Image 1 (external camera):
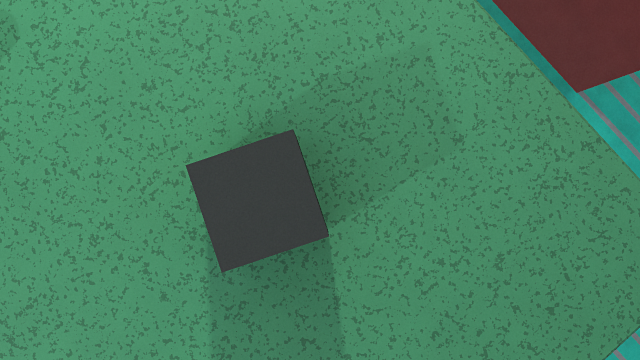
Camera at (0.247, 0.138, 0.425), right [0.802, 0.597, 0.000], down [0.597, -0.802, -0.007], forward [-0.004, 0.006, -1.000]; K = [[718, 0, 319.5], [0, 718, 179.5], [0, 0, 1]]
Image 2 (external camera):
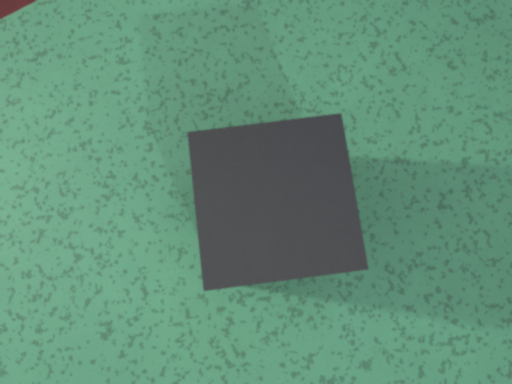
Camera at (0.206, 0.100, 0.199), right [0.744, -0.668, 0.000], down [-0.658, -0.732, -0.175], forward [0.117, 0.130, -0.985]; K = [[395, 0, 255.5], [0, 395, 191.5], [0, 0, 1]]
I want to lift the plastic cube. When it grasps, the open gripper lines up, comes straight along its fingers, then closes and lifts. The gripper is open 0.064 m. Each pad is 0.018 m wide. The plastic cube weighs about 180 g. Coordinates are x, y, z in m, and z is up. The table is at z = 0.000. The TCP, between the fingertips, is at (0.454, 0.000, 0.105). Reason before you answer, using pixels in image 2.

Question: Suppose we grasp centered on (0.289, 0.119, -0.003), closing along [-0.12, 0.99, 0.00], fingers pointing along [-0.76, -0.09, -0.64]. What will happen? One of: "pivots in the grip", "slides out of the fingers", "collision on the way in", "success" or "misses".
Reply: Open fingertips: (302, 91) and (396, 167)
Their height above the table: -0.003 m
Way in: a finger hits the table at (421, 142).
Answer: collision on the way in
